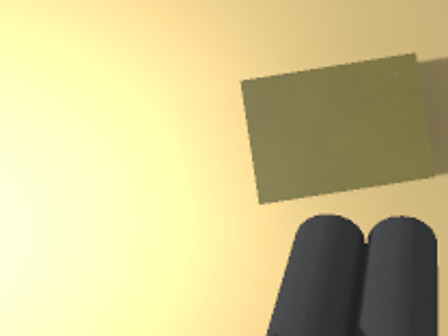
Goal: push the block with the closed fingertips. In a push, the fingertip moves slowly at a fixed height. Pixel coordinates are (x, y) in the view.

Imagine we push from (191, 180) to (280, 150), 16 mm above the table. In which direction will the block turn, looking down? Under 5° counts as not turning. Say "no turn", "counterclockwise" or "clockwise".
no turn
